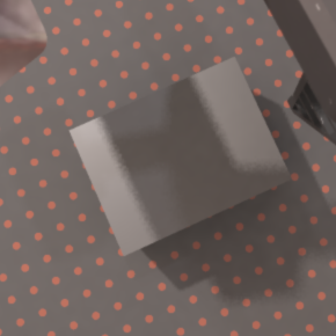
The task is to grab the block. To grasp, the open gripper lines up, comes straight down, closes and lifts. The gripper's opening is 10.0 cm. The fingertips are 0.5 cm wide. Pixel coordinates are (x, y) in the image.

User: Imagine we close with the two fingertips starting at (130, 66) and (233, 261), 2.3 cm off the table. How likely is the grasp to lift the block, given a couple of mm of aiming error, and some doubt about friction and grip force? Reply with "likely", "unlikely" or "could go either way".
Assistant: likely
